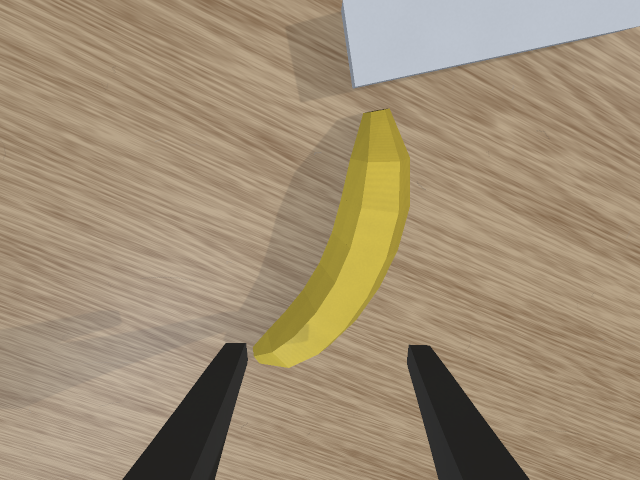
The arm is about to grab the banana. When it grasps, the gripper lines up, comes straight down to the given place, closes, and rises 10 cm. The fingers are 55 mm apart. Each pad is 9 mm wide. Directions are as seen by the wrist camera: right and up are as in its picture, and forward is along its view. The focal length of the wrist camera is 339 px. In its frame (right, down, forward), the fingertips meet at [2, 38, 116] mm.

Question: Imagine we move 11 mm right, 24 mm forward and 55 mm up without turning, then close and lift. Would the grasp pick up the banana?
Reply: Yes

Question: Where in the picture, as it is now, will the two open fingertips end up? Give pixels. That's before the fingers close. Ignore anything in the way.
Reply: [286, 200] and [418, 200]

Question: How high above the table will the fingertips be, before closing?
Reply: 9 mm
